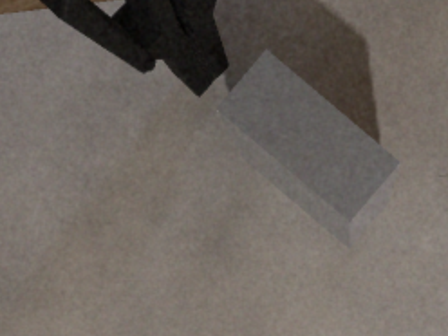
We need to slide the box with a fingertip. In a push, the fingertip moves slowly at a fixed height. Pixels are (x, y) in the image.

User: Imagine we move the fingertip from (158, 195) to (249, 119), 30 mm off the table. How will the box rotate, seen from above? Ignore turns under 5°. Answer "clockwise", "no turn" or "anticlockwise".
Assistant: clockwise
